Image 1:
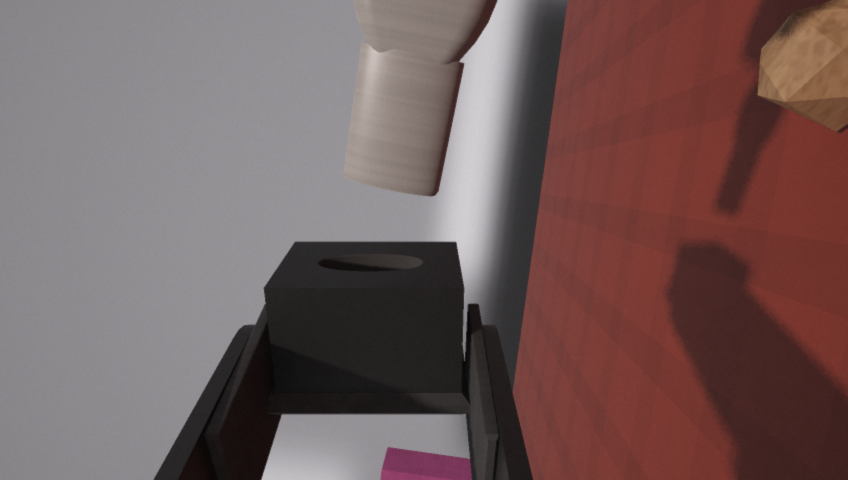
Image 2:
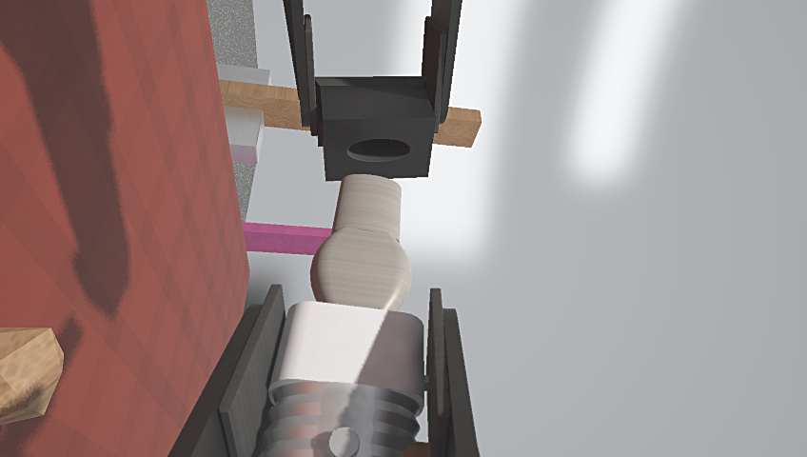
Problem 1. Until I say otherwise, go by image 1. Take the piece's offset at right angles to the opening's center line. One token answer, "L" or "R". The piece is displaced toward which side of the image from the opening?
R
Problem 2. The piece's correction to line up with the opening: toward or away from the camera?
Toward
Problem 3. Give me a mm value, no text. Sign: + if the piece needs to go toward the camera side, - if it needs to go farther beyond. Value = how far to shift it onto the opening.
1.3
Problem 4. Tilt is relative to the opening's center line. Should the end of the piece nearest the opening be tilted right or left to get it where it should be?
right
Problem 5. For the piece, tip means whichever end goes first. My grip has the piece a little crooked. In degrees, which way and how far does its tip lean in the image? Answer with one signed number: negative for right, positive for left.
10.6°
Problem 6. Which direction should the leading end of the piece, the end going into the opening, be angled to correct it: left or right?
right
